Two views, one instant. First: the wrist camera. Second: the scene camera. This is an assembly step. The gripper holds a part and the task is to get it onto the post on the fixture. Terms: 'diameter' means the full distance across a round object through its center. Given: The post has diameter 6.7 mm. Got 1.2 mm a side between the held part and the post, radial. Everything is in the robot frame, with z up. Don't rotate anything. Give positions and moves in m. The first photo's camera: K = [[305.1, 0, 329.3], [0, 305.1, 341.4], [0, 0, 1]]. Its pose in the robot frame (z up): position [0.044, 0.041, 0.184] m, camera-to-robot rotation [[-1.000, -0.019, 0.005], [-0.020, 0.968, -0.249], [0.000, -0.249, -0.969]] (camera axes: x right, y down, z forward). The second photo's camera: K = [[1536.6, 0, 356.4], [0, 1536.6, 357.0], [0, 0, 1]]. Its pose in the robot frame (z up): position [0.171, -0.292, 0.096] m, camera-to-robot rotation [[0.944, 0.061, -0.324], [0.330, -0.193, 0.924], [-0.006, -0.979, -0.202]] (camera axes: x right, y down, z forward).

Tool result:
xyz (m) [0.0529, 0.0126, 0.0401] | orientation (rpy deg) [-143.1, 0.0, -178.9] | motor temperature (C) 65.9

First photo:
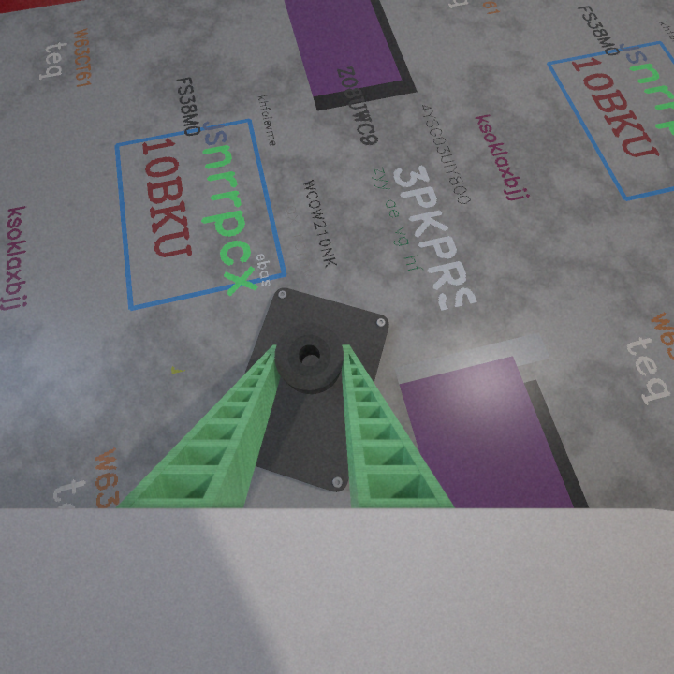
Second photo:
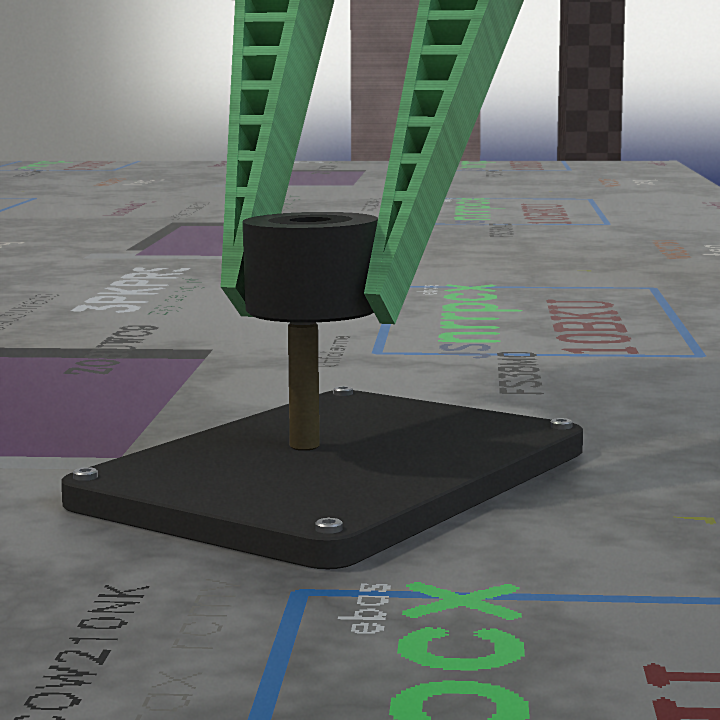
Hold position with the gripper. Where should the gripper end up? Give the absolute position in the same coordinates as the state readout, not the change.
[0.0529, 0.0126, 0.0401]
